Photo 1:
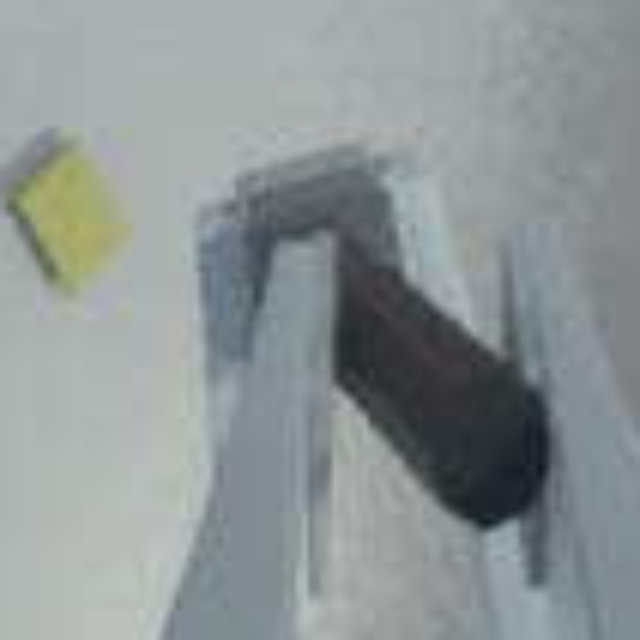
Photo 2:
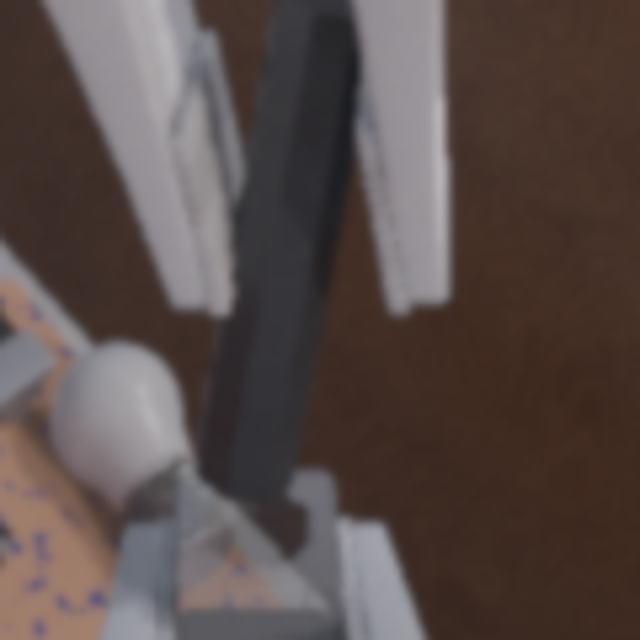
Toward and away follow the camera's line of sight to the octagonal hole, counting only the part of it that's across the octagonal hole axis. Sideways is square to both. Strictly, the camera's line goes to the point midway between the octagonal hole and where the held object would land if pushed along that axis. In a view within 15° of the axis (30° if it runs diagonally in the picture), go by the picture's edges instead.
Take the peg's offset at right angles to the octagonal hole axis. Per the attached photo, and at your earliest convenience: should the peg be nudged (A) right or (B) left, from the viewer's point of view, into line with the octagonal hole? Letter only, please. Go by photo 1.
A

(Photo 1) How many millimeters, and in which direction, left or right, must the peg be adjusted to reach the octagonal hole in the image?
1.0 mm, right

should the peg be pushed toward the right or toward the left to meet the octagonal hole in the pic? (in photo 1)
toward the right

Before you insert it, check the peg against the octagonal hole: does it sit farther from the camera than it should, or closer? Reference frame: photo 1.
Closer

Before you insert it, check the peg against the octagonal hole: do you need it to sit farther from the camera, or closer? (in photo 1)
Farther

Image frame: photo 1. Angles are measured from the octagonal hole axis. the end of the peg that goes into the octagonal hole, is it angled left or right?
left

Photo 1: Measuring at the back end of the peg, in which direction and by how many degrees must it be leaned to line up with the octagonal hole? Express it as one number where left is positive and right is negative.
+9.4°
